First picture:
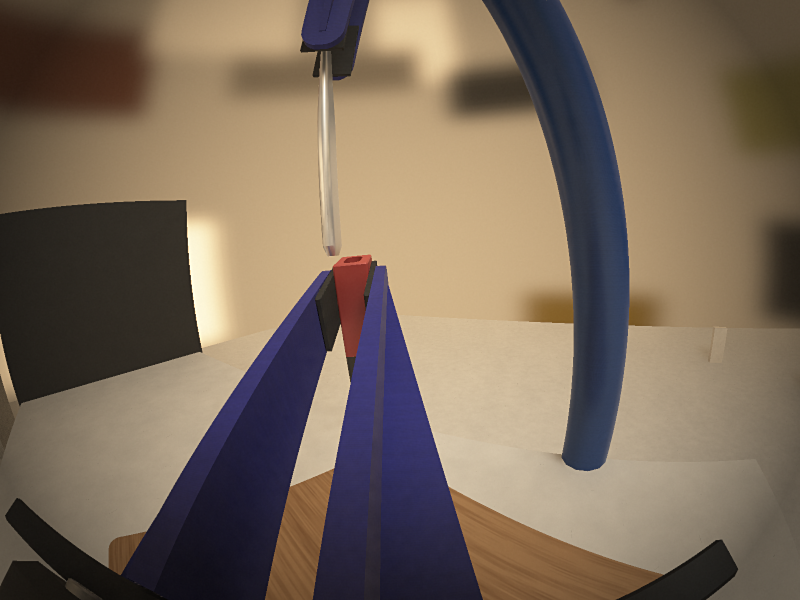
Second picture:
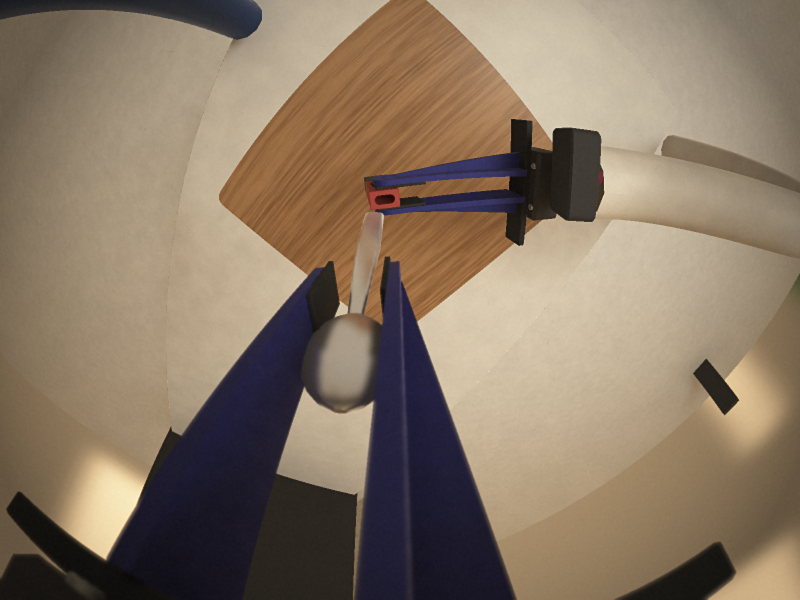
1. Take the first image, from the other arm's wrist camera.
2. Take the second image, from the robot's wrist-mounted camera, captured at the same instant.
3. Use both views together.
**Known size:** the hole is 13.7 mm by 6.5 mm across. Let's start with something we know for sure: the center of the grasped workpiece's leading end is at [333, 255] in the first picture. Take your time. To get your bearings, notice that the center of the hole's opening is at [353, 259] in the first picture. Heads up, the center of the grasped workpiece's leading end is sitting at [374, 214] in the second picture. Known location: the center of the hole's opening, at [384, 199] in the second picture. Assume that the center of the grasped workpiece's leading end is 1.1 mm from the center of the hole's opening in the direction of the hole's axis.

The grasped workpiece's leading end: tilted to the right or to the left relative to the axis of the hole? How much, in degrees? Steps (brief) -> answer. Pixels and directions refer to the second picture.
Leading end at [374, 214]
50 mm back along its center line: [369, 242]
If it were straight, that would be at [383, 242]
The difference has a component of 13.8 px to the left
At about 1.9 px/mm, that's 13.8 / 1.9 = 7.3 mm
Its tail end leans asin(7.3 / 50) = 8° that way, so its leading end points to the right
So: right, 8°

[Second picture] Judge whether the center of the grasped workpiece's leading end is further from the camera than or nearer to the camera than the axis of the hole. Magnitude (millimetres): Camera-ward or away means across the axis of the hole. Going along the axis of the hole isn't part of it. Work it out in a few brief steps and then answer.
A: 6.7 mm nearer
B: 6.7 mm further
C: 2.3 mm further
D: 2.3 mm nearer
The second picture: leading end at [374, 214], hole at [384, 199]
The first picture: leading end at [333, 255], hole at [353, 259]
Let g be the gap along the axis, d the offset away from the second picture's camera, and s the offset to the right in the second picture
s ≈ -10.0 mm
In the second picture it looks 6.0 mm out along the axis: 0.28 g + 0.96 d + 0.08 s = 6.0
In the first picture it looks 2.5 mm out along the axis: 0.99 g - 0.02 d - 0.15 s = 2.5
Solving: g = 1.1 mm, d = 6.7 mm
So: B

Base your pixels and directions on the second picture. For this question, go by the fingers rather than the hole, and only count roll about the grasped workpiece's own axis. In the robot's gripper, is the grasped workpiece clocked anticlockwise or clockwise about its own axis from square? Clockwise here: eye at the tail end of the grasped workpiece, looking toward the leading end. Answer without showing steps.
clockwise

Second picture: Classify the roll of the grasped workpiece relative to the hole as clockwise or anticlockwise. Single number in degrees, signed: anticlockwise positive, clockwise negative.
-8
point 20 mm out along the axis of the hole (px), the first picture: [347, 207]
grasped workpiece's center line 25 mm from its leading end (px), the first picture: [329, 196]
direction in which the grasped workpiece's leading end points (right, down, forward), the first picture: [0.07, 0.99, 0.13]
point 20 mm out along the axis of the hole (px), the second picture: [388, 207]
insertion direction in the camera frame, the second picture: [-0.17, -0.53, 0.83]
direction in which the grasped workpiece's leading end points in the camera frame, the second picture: [-0.01, -0.54, 0.84]
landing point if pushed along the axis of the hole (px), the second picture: [374, 213]
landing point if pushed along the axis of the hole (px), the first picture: [333, 258]

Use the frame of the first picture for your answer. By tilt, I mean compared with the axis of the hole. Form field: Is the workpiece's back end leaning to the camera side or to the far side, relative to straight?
The back end leans 9° to the far side.

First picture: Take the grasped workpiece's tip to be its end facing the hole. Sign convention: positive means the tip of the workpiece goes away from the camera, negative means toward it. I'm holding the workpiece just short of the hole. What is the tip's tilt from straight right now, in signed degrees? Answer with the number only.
-9
